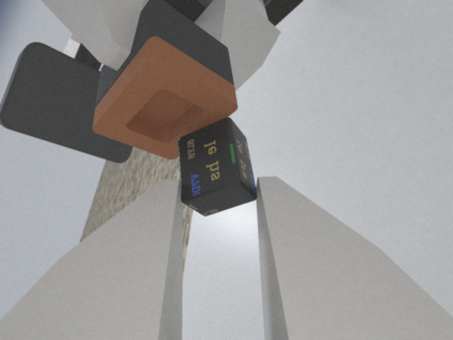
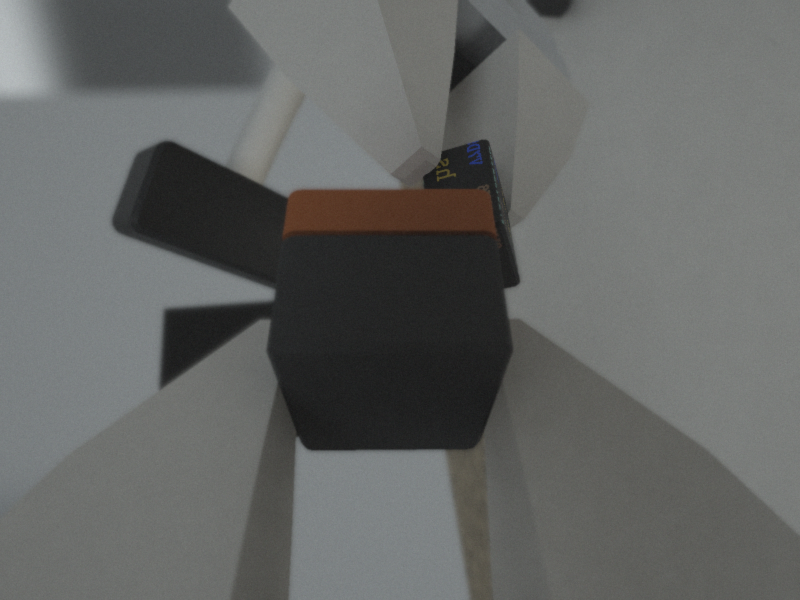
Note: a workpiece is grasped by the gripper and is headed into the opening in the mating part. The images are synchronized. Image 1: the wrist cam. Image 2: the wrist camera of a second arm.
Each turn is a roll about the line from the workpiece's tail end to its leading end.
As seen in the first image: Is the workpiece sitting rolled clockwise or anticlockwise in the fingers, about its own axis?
Anticlockwise
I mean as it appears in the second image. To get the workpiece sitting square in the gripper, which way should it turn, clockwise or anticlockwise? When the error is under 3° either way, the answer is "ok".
Anticlockwise
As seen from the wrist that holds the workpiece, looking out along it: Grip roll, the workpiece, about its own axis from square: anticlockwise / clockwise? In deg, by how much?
Anticlockwise, 27°
